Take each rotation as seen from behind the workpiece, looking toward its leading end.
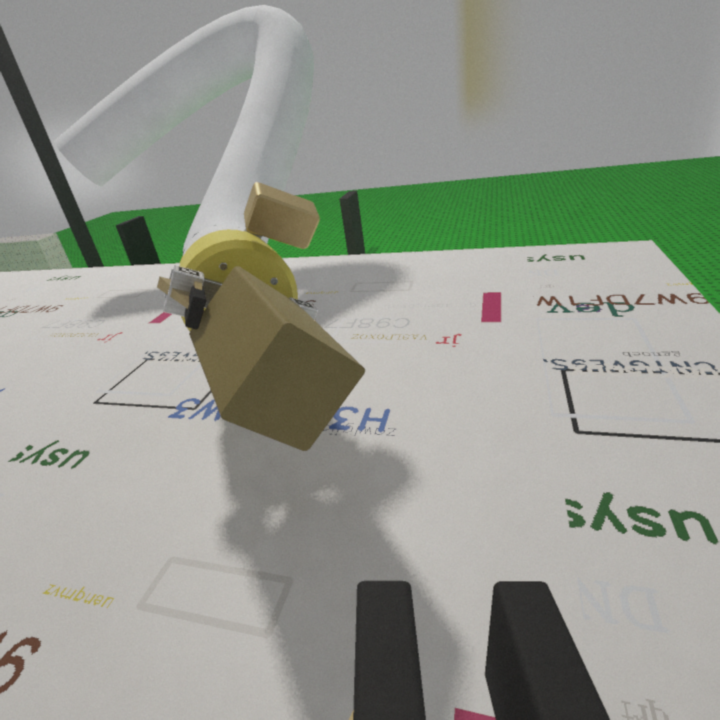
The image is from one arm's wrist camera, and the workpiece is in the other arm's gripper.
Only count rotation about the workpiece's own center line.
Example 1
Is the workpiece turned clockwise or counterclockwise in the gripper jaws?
Counterclockwise
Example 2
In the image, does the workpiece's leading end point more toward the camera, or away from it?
Toward
